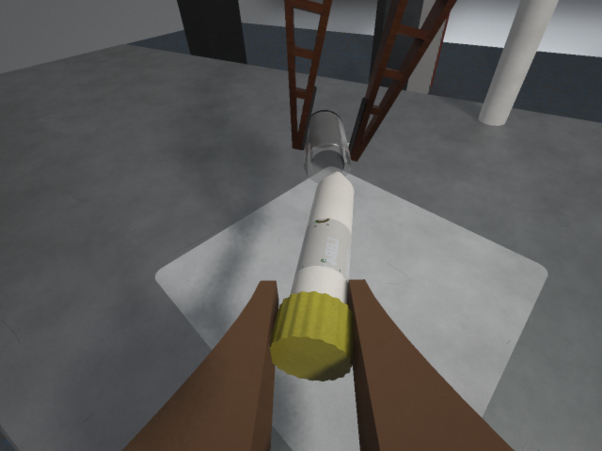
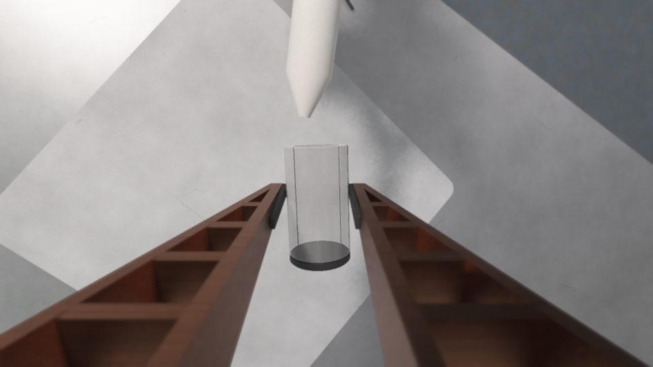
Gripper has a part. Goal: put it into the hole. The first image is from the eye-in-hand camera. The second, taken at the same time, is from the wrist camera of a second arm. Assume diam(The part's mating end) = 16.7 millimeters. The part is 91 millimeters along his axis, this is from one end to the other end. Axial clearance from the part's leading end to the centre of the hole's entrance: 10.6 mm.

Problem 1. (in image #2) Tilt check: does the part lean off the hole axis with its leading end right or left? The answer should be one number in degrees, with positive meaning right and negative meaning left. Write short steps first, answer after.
Leading end at [304, 117]
30 mm back along its center line: [314, 31]
If it were straight, that would be at [300, 30]
The difference has a component of 13.6 px right
At about 2.84 px/mm, that's 13.6 / 2.84 = 4.8 mm
Its rear end leans asin(4.8 / 30) = 9° that way, so its leading end points left
=> -9
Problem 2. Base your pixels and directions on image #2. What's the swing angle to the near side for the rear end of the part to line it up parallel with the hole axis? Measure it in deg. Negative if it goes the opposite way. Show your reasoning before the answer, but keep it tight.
If it were straight, the part would be seen about 92° from end-on
It's seen about 91° from end-on
Its rear end leans 92 - 91 = 1° to the near side, so its leading end points to the far side
=> -1
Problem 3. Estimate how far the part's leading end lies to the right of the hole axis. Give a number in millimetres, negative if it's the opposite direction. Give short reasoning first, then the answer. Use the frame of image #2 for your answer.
Leading end at [304, 117], hole at [316, 145]
Gap along the axis ≈ 10.6 mm
Pushed straight in, it lands at [305, 146]
Its miss has a component of 10.7 px left
Scale that way ≈ 2.67 px/mm
Offset = 10.7 / 2.67 = 4.0 mm
=> -4.0
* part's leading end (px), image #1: [337, 175]
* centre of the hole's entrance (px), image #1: [327, 165]
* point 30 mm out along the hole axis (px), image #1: [331, 200]
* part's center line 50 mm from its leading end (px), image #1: [326, 245]
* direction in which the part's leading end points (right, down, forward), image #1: [0.15, -0.60, 0.78]
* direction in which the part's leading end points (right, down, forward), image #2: [-0.13, 0.98, 0.17]
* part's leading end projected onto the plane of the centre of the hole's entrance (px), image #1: [335, 164]
